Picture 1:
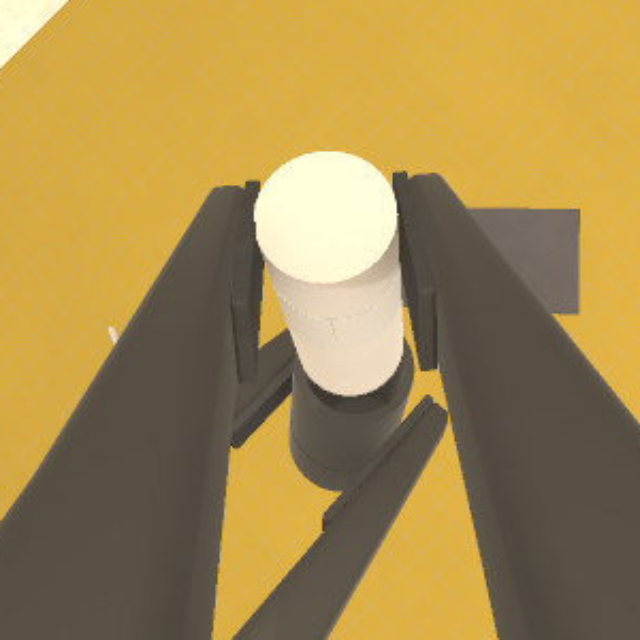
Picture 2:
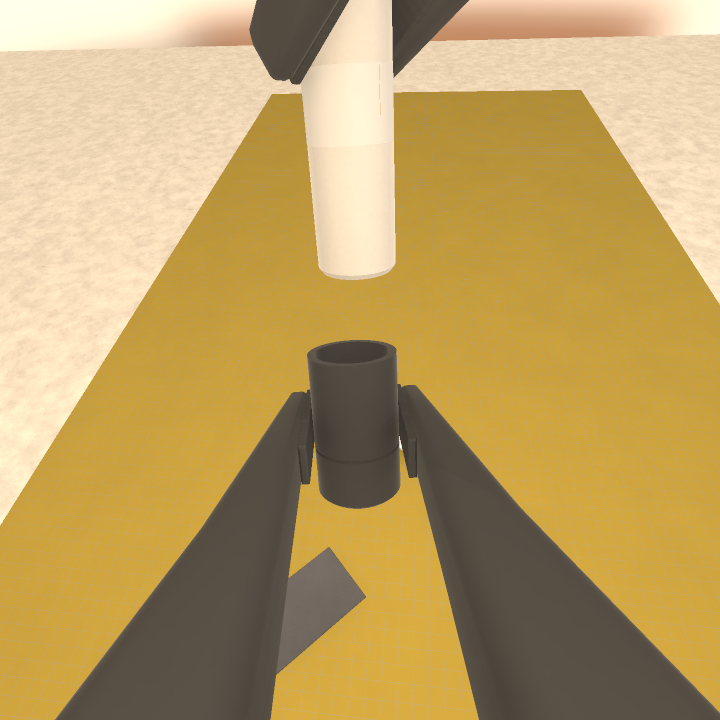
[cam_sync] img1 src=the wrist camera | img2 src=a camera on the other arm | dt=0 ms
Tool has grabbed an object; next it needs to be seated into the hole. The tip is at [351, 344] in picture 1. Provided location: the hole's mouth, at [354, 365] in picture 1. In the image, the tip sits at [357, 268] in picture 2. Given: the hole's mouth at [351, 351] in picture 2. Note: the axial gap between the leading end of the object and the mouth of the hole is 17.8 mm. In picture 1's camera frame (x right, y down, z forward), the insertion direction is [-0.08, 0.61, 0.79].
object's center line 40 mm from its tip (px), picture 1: [327, 227]
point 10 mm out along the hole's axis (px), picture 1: [359, 336]
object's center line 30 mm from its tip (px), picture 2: [347, 84]
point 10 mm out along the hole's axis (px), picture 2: [348, 304]
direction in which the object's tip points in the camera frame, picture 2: [0.05, 0.88, 0.47]
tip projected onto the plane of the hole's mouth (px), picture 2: [362, 358]
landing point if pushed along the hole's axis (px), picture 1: [342, 396]
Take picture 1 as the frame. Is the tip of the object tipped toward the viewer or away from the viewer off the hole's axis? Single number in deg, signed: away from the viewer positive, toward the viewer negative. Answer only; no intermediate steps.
9
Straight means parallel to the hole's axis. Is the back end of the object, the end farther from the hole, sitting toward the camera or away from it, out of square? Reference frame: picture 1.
Toward the camera
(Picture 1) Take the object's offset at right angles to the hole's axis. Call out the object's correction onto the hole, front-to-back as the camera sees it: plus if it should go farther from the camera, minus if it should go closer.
+5.3 mm
